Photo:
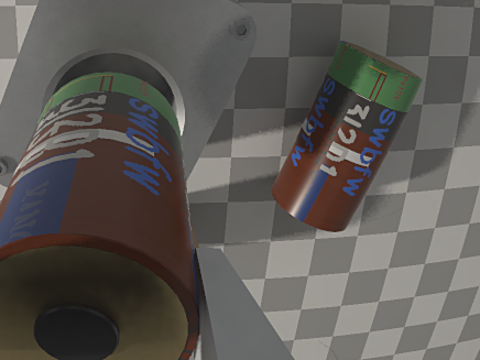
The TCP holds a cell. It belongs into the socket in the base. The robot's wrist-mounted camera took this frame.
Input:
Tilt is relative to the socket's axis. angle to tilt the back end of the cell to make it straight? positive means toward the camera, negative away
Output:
+2°
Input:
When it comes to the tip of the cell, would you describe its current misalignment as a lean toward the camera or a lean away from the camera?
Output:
Toward
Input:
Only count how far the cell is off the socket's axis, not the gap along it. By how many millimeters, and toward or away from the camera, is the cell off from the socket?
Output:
2.0 mm toward the camera.
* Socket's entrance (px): (112, 117)
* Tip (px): (108, 139)
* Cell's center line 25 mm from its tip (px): (99, 195)
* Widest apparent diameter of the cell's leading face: 142 px
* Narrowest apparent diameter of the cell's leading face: 127 px
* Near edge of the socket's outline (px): (121, 55)
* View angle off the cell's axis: 26°
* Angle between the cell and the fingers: 2°
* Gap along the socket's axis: 19.4 mm
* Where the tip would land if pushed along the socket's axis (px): (113, 110)
